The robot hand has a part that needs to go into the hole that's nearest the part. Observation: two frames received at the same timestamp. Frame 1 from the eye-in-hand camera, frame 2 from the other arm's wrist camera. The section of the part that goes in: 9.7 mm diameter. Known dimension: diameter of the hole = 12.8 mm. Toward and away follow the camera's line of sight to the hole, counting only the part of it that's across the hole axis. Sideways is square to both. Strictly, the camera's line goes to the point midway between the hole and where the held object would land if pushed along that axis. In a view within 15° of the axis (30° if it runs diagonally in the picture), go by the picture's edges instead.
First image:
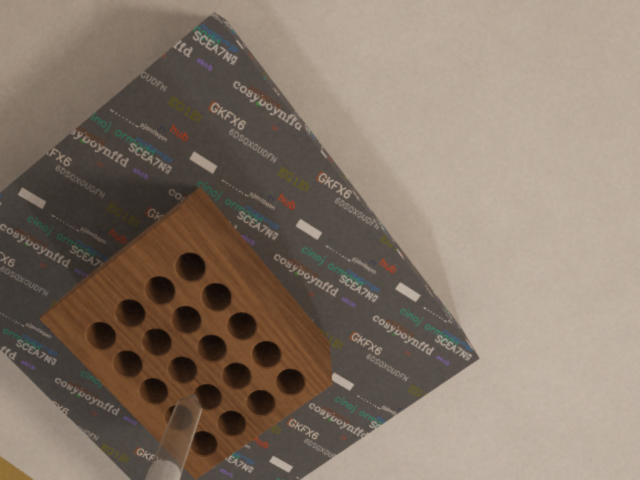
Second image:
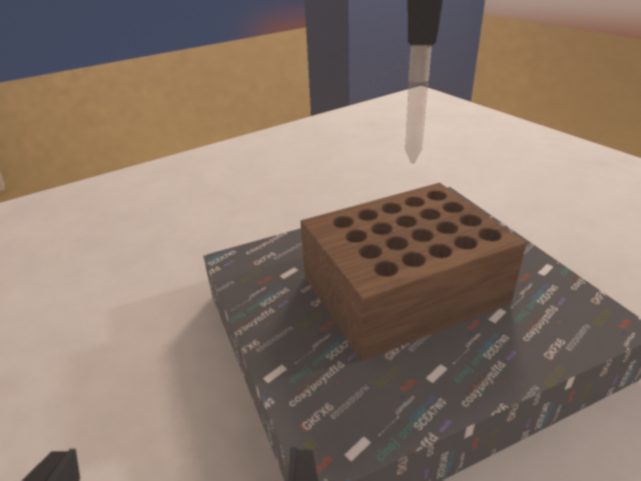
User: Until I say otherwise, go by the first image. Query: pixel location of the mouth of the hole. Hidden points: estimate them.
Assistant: (211, 348)
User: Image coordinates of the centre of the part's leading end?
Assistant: (193, 396)
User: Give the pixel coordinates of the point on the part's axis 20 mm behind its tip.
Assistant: (182, 426)
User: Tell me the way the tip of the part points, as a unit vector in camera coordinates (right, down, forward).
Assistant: [-0.01, -0.26, 0.96]
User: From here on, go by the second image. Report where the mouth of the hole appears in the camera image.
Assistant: (406, 220)
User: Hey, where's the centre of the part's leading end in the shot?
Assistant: (412, 162)
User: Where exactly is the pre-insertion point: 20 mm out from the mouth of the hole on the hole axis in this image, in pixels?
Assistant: (408, 192)
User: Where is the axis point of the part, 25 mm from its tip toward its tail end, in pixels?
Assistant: (415, 119)
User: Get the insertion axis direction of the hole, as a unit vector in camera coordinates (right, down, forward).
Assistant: [0.04, 0.82, 0.57]
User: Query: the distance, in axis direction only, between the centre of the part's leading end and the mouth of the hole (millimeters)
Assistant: 39.1
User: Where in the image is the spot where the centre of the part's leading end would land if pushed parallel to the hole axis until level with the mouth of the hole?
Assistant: (408, 221)
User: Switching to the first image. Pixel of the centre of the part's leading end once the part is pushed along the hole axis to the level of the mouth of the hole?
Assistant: (209, 351)
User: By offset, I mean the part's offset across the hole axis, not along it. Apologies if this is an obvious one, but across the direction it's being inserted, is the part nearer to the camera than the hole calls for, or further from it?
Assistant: further
